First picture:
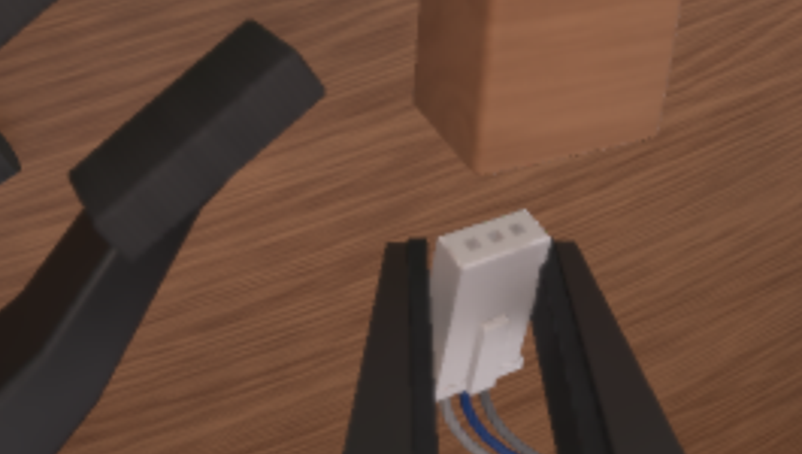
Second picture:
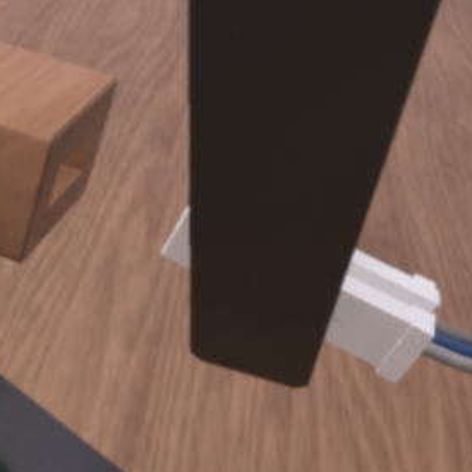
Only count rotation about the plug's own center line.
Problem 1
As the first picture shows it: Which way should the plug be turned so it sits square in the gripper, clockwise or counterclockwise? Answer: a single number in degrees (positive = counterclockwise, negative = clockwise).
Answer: -28
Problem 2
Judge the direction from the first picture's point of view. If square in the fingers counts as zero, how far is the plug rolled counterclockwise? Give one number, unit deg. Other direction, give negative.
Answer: 28
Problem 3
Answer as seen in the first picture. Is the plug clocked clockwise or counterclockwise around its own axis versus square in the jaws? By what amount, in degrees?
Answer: 28 degrees counterclockwise
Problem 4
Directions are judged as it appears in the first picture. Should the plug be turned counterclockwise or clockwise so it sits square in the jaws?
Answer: Clockwise
